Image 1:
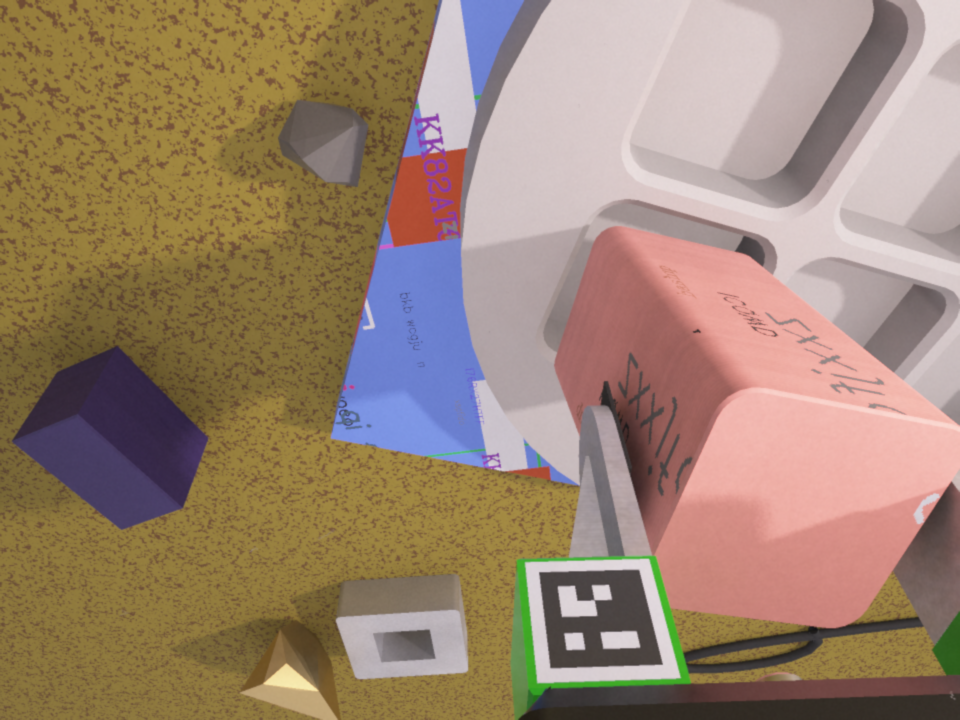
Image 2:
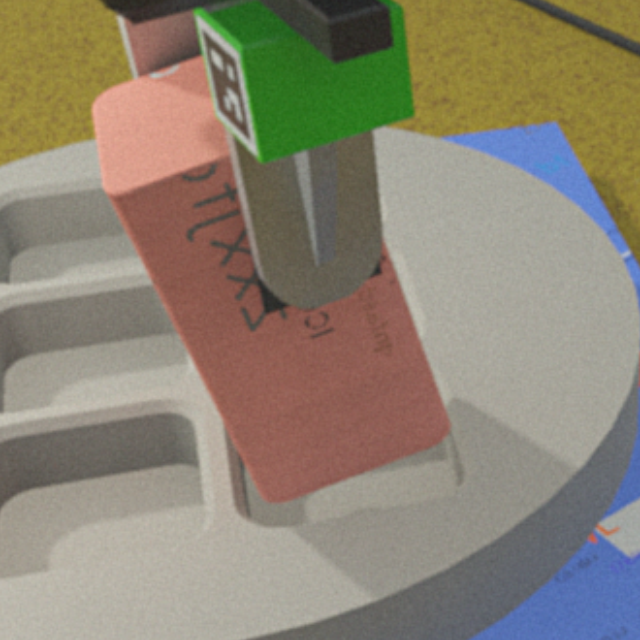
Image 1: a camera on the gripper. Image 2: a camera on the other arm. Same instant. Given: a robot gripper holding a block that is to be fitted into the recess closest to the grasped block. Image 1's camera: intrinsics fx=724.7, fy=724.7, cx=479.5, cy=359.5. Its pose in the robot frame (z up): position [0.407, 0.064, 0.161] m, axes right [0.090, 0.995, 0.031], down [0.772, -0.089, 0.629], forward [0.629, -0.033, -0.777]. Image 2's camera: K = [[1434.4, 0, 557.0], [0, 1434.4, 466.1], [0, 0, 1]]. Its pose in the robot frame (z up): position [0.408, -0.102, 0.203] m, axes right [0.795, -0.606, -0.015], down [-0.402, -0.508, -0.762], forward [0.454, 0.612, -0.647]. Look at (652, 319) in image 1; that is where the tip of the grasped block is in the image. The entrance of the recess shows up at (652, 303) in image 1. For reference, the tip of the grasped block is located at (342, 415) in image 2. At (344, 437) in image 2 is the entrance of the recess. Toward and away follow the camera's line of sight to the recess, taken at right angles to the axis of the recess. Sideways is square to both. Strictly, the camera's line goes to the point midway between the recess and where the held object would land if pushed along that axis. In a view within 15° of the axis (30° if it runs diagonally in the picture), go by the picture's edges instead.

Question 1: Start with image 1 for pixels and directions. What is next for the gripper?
Swing the block's back end 8° left and 9° away from the camera, pivoting on its tip. Twist it 2° clockwise, as seen from its back end. Then push it straight in.

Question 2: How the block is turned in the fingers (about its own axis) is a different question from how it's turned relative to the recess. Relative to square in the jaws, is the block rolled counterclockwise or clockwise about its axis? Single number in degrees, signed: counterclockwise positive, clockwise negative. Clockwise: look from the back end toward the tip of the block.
-14
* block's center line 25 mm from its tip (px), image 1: (691, 373)
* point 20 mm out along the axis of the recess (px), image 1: (672, 358)
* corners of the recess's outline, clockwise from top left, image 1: (604, 200), (780, 249), (690, 388), (535, 352)
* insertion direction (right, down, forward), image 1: [-0.03, -0.63, 0.78]
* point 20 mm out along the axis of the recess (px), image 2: (333, 354)
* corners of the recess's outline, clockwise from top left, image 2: (228, 393), (429, 360), (471, 485), (248, 526)
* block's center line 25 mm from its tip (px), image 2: (298, 314)
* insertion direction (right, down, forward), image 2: [0.02, 0.76, 0.65]
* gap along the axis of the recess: 6.6 mm
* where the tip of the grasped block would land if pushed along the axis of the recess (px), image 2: (346, 442)
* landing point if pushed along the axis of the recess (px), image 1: (646, 302)
